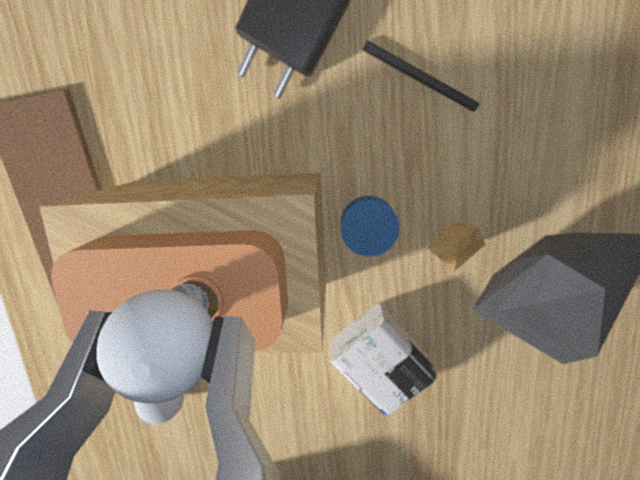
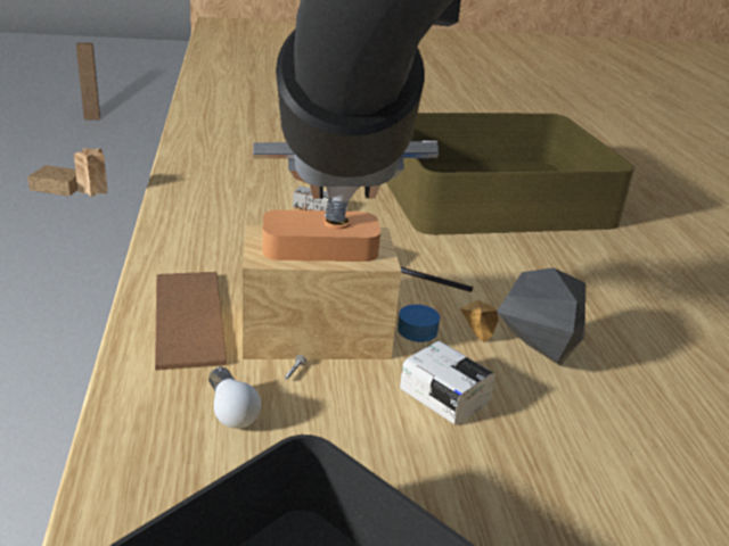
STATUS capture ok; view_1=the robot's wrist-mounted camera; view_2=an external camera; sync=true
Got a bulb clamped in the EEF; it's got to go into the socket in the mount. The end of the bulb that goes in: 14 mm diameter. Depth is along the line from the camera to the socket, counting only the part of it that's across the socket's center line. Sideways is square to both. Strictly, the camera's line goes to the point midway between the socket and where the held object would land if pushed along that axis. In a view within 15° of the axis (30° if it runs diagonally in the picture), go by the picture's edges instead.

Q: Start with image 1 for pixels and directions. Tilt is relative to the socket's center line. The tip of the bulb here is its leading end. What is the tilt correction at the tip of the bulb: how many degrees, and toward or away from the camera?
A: 10.2° toward the camera

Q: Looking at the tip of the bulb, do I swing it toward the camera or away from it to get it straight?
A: Toward

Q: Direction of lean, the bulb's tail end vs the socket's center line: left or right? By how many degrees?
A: Right, 2.1 degrees

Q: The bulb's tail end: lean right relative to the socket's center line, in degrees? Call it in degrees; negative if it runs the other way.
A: 2.1
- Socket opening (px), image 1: (195, 302)
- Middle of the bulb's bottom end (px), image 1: (187, 303)
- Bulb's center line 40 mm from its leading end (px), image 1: (146, 363)
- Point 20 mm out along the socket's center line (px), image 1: (170, 333)
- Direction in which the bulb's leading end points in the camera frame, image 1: [-0.11, -0.17, 0.98]
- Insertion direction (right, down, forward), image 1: [0.04, -0.28, 0.96]
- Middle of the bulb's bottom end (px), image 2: (334, 218)
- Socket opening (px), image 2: (337, 220)
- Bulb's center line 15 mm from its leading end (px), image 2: (339, 196)
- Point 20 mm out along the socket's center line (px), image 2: (339, 191)
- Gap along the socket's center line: 1.3 mm
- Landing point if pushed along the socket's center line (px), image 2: (334, 220)
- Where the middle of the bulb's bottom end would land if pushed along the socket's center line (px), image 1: (189, 301)

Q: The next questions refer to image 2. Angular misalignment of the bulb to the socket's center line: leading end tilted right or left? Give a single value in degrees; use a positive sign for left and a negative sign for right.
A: 7.8
